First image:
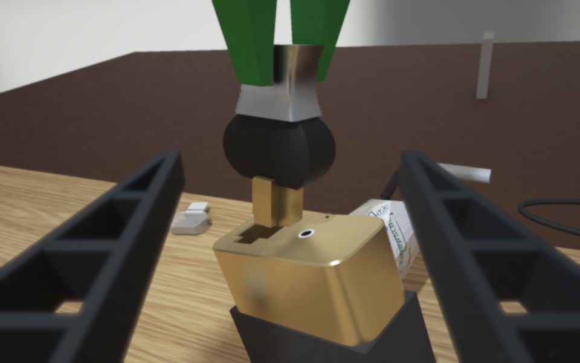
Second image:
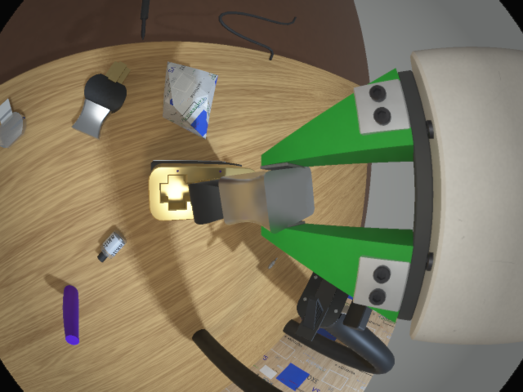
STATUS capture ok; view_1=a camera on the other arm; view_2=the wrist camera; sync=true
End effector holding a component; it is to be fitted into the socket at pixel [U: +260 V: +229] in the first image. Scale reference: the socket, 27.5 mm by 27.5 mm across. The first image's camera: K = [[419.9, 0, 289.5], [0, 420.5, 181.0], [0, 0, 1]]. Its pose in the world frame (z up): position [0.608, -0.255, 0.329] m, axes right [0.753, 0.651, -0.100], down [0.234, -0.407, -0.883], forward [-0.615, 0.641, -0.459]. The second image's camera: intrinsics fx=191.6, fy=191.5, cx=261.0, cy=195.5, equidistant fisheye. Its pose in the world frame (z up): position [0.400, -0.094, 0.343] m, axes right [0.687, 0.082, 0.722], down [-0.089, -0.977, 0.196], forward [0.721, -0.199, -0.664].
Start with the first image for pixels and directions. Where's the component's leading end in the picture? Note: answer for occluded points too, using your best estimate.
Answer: [277, 218]
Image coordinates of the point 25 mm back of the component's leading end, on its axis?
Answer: [277, 172]
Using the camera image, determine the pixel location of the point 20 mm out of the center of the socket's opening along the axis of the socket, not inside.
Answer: [247, 197]
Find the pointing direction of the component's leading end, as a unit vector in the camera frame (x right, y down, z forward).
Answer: [-0.02, 0.95, 0.32]
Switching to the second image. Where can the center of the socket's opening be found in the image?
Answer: [177, 192]
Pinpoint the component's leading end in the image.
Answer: [202, 195]
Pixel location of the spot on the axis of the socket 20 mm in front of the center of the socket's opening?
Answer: [179, 198]
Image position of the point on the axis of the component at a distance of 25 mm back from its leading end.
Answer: [219, 195]
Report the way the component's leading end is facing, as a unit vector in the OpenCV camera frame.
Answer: [-0.71, 0.00, 0.70]
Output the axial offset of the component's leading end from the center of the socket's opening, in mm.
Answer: 8.6 mm
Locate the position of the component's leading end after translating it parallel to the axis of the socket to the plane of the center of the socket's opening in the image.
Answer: [200, 193]
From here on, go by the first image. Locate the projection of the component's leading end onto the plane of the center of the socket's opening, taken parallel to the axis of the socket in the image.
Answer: [282, 232]
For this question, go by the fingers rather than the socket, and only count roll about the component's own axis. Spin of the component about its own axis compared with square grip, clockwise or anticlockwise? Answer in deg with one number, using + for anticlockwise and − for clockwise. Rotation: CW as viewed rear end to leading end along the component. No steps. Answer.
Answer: +10
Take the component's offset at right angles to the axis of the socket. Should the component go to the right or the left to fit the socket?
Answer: It should go to the left.
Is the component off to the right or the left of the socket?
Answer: It's off to the right.
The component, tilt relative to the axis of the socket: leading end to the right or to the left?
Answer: Left
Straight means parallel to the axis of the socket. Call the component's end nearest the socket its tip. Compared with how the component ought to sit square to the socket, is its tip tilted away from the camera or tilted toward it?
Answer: Away from the camera
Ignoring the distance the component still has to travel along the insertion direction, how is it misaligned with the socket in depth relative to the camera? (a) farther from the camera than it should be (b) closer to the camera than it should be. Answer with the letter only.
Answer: b
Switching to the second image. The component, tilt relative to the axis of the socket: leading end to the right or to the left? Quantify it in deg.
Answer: Left, 17 deg
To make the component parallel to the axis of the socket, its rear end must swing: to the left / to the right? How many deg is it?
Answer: Left, 17 deg
